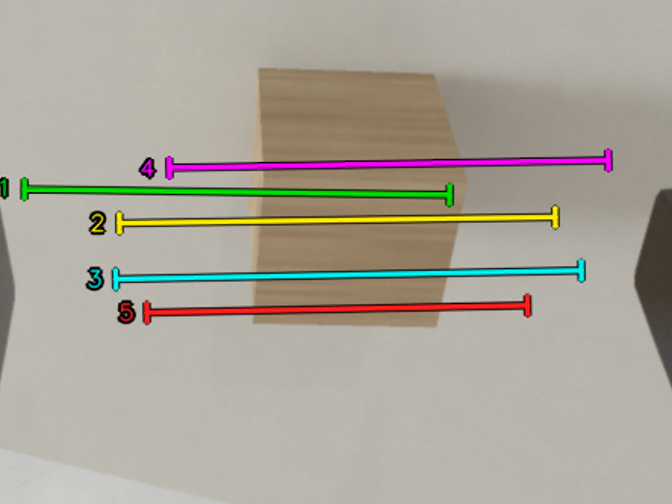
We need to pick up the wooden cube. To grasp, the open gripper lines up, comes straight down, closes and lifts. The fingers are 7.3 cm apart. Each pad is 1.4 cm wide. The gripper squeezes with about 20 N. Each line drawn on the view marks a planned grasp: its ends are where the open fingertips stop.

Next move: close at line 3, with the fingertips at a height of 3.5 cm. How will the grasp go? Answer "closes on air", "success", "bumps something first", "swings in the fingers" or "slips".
closes on air
